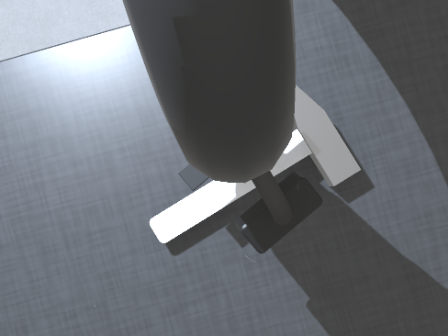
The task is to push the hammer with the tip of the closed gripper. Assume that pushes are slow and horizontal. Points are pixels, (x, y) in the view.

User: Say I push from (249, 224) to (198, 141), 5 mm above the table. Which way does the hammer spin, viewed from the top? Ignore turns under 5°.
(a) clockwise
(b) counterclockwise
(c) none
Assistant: a
